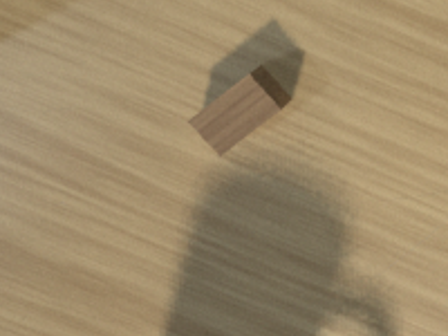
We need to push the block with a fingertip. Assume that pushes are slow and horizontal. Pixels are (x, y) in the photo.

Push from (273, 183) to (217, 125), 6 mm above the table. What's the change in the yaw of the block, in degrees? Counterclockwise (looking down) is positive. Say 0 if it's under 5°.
-40
